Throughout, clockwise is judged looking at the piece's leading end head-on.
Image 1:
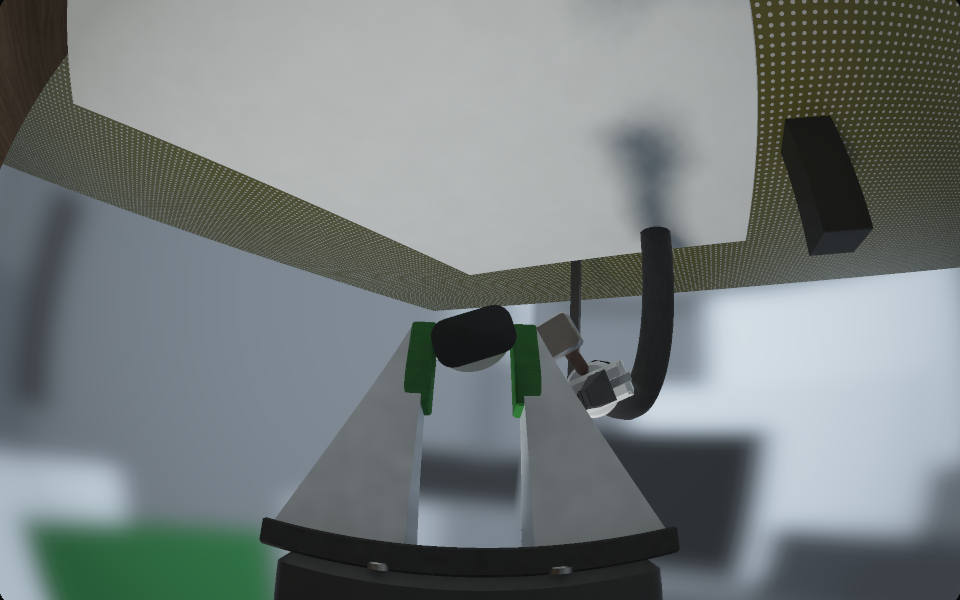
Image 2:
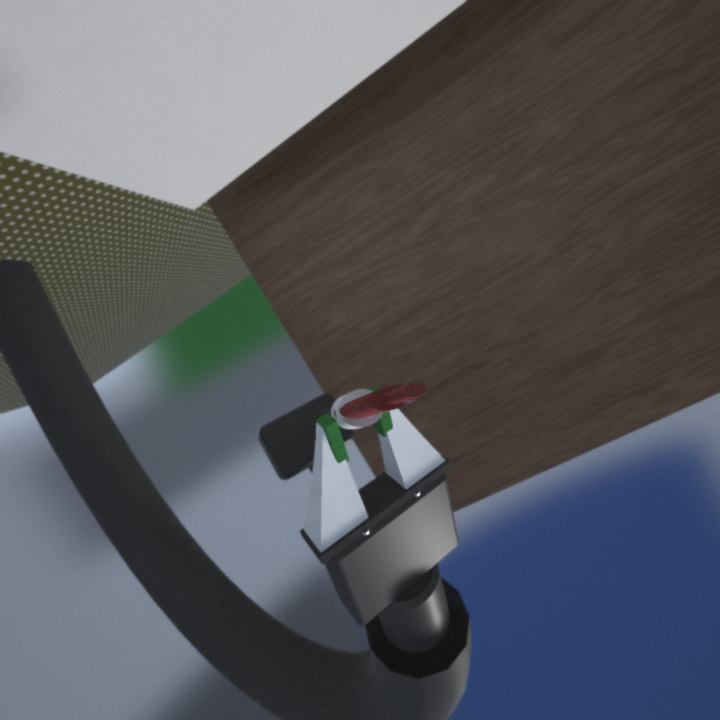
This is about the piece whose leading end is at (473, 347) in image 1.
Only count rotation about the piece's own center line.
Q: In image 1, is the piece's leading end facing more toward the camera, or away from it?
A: away
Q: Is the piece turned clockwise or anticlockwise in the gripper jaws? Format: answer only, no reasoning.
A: clockwise
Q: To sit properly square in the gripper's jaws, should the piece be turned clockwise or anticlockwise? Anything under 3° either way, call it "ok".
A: anticlockwise
